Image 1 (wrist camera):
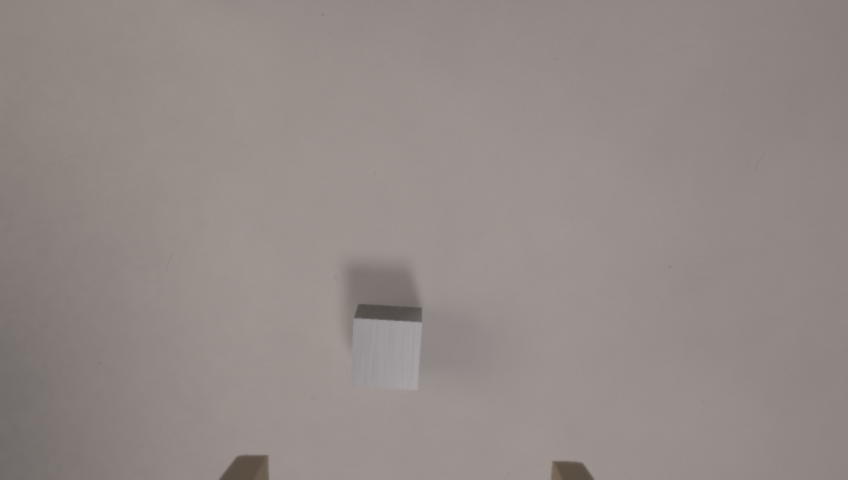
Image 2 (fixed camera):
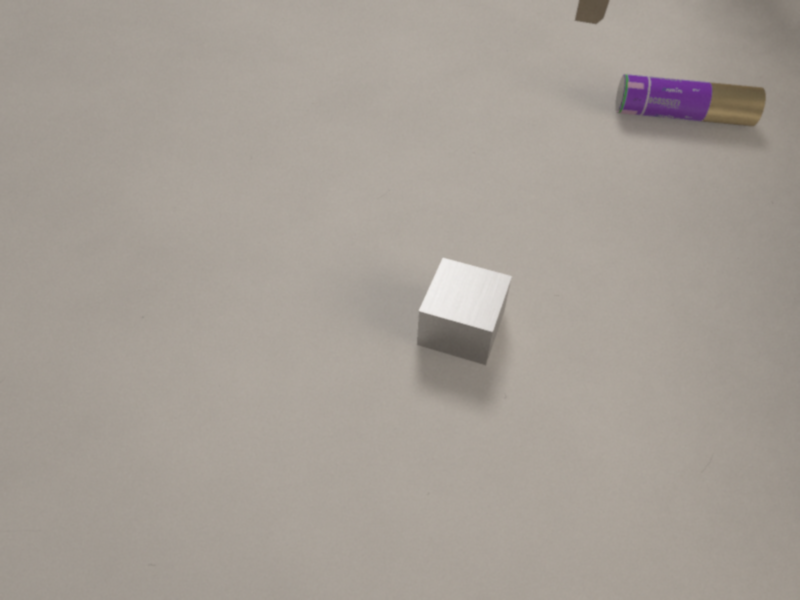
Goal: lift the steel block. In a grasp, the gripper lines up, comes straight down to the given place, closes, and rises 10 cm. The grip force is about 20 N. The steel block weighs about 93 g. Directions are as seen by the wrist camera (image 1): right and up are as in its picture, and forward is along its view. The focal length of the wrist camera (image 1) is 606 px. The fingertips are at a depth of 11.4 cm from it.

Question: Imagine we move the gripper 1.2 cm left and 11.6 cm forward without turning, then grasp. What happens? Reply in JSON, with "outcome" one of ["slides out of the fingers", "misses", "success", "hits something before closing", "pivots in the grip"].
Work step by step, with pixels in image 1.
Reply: Open fingertips: (315, 354) and (455, 357)
Their height above the table: 1.2 cm
Way in: clear.
The fingers overlap it by 0.7 cm from their tips.
Width at the pads: 2.4 cm
Once gripped, the pads press on it head-on.
Weight: about 93 g
Center of mass: (387, 345), 0.3 cm horizontally from the middle of where it's gripped
The pads can hold that.
Answer: {"outcome": "success"}

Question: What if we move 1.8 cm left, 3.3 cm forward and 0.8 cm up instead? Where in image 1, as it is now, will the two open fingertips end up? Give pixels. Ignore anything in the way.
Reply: (231, 384) and (450, 389)
